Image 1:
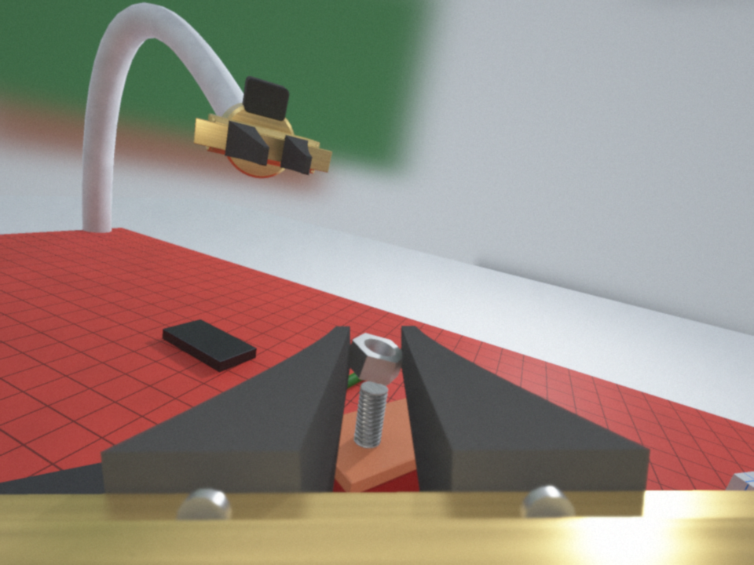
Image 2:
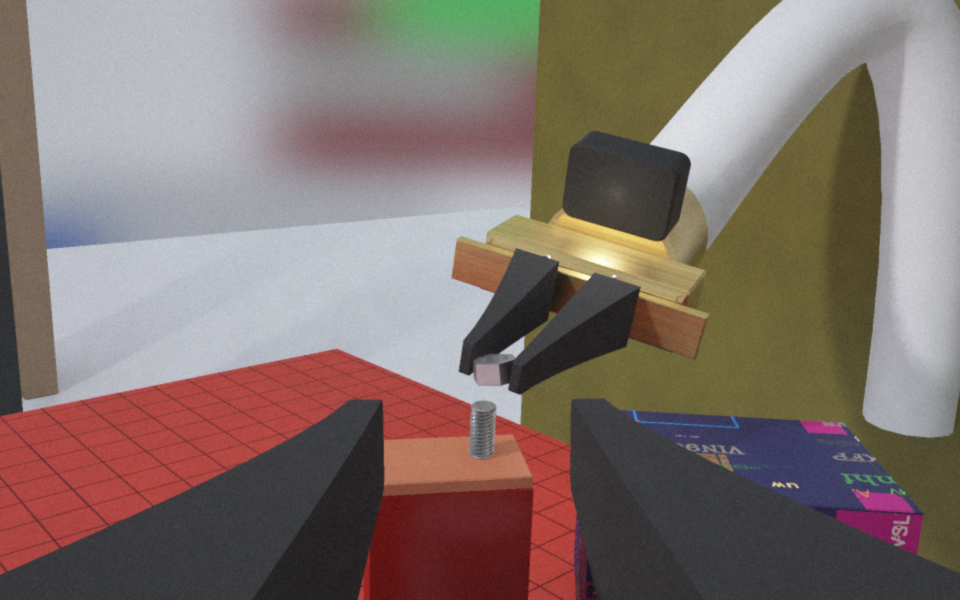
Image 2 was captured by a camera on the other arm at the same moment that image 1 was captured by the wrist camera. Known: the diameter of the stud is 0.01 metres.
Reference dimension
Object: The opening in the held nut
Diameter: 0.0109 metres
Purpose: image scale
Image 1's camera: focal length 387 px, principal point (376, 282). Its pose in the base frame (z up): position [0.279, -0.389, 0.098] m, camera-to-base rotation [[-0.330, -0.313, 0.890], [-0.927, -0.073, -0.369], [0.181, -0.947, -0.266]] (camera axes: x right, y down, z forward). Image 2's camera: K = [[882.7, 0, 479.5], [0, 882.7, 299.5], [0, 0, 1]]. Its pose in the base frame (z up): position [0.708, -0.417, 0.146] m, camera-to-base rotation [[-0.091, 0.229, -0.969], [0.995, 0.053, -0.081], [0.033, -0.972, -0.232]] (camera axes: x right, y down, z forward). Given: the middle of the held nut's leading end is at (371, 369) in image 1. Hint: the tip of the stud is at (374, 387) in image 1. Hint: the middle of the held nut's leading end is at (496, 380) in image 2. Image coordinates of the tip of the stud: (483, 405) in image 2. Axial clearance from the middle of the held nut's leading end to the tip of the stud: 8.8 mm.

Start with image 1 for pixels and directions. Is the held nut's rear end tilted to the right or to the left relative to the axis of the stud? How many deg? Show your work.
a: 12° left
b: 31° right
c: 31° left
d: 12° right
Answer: Leading end at (371, 369)
10 mm back along its center line: (381, 343)
If it were straight, that would be at (375, 340)
The difference has a component of 6.3 px to the right
At about 3.1 px/mm, that's 6.3 / 3.1 = 2.0 mm
Its rear end leans asin(2.0 / 10) = 12° that way, so its leading end points to the left
So: d

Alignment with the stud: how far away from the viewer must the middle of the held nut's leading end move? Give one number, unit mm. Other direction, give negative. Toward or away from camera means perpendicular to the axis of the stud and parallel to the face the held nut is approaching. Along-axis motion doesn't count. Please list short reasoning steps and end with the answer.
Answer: Image 1: leading end at (371, 369), stud at (374, 387)
Image 2: leading end at (496, 380), stud at (483, 405)
Let g be the gap along the axis, d the offset away from image 1's camera, and s the offset to the right in image 1
s ≈ -1.7 mm
In image 1 it looks 5.4 mm out along the axis: 0.9 g + 0.44 d = 5.4
In image 2 it looks 9.9 mm out along the axis: 0.9 g - 0.39 d + 0.19 s = 9.9
Solving: g = 8.8 mm, d = -5.8 mm
So: +5.8

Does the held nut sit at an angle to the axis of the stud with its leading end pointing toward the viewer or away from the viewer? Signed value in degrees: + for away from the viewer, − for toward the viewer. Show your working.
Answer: If it were straight, the held nut would be seen about 66° from end-on
It's seen about 63° from end-on
Its rear end leans 66 - 63 = 3° toward the viewer, so its leading end points away from the viewer
So: +3

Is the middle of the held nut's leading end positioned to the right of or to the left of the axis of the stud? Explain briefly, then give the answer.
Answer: Leading end at (371, 369), stud at (374, 387)
Gap along the axis ≈ 8.8 mm
Pushed straight on, it lands at (368, 394)
Its miss has a component of 5.1 px to the left
Scale that way ≈ 2.93 px/mm
Offset = 5.1 / 2.93 = 1.7 mm
So: left
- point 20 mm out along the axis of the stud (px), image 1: (381, 332)
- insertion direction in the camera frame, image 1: [-0.13, 0.97, 0.19]
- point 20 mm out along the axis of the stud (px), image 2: (486, 357)
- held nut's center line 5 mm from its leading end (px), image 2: (495, 367)
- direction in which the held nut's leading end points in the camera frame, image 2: [0.10, 0.98, 0.17]
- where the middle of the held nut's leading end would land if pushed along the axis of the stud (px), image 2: (494, 401)
